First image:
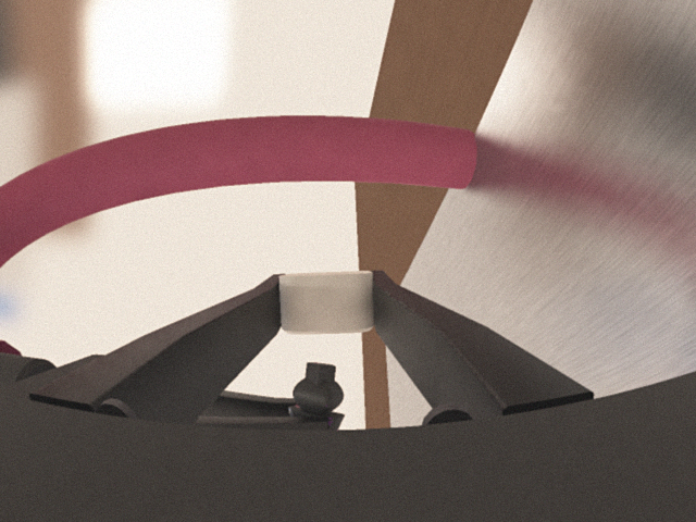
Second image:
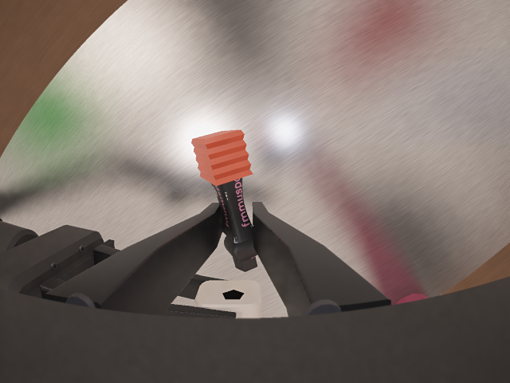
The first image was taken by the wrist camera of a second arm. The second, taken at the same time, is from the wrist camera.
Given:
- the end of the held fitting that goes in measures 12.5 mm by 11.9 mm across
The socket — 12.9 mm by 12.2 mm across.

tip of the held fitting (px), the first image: (322, 363)
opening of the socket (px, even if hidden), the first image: (318, 324)
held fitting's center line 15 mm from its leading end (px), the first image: (318, 398)
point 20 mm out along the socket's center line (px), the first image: (321, 373)
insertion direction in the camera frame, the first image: [-0.04, -1.00, 0.00]
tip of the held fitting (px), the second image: (247, 265)
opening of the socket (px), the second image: (233, 294)
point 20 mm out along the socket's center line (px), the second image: (231, 262)
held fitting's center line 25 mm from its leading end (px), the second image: (236, 224)
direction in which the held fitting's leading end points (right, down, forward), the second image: [0.21, 0.94, 0.28]
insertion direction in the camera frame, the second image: [0.02, 0.99, 0.14]
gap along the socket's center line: 18 mm
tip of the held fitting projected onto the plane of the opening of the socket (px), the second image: (248, 294)
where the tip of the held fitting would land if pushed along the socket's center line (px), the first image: (320, 321)

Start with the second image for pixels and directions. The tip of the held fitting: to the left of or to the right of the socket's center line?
right

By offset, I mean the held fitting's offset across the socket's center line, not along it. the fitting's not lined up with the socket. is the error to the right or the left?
to the right

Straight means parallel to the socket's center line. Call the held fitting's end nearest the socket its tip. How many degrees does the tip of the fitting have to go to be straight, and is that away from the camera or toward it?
8°, toward the camera

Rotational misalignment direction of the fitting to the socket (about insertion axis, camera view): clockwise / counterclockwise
counterclockwise

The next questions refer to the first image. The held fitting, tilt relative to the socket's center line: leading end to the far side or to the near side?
far side

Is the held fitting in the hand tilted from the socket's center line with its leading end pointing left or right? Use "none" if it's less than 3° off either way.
right
